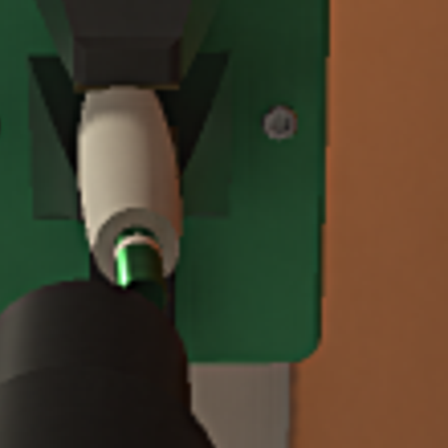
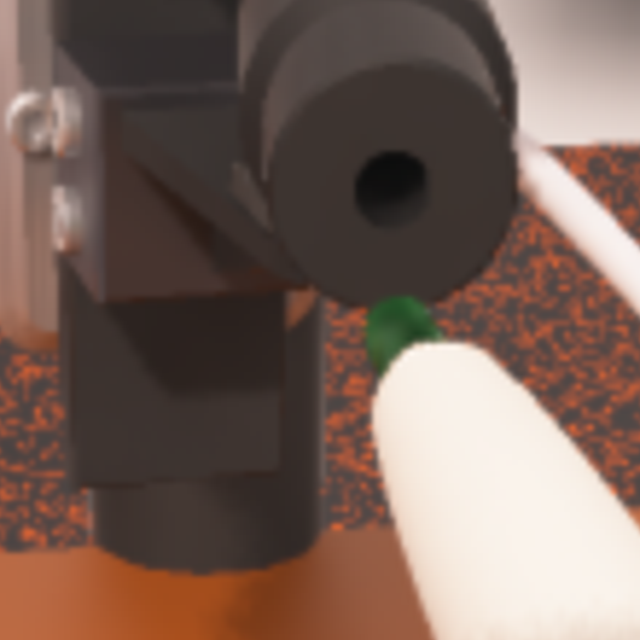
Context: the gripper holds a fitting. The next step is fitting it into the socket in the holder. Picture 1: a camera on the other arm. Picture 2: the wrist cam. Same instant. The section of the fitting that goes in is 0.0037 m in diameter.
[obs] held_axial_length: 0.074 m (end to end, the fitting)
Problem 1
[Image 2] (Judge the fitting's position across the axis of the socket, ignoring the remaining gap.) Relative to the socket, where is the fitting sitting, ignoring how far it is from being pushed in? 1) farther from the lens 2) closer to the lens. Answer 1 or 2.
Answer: 1
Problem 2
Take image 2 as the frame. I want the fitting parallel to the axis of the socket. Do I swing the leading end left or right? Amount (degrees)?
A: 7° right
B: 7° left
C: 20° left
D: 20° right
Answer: A
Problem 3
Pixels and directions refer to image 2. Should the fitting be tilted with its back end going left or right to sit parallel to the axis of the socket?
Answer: Left
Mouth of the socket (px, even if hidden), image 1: (84, 372)
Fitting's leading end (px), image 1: (142, 299)
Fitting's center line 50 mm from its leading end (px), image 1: (124, 139)
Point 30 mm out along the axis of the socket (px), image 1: (92, 204)
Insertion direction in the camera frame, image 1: [0.03, 0.28, -0.96]
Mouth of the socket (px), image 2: (392, 190)
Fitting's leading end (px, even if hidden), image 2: (396, 329)
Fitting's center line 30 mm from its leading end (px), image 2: (522, 560)
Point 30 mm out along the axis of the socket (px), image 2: (432, 391)
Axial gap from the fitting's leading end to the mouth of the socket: 10.9 mm
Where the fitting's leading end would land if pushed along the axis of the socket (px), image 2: (385, 262)
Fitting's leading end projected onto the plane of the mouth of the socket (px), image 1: (143, 369)
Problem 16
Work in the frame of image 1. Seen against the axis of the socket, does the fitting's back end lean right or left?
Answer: Left
